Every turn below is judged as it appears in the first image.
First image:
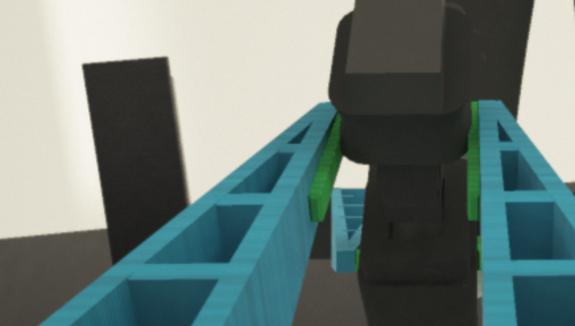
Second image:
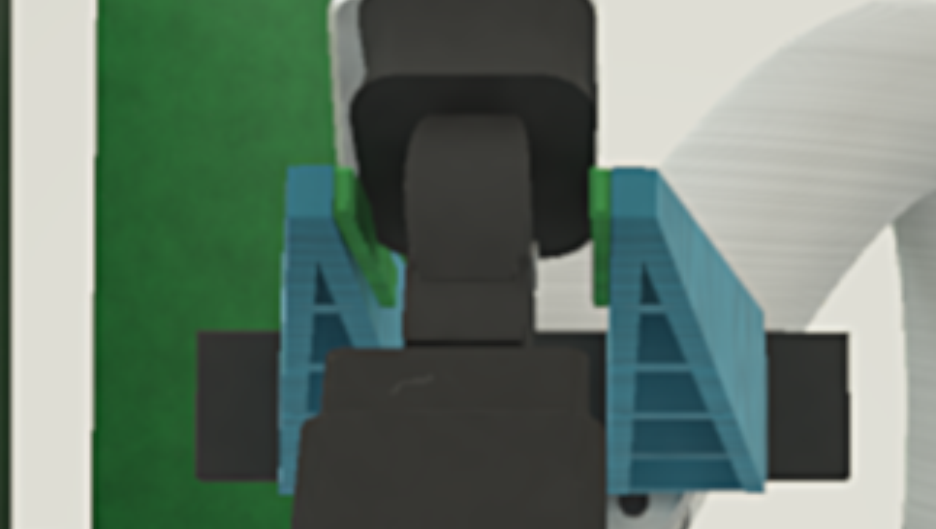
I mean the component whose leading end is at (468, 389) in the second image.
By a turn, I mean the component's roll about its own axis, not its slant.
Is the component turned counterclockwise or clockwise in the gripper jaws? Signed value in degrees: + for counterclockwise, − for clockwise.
0
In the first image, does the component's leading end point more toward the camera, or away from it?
away
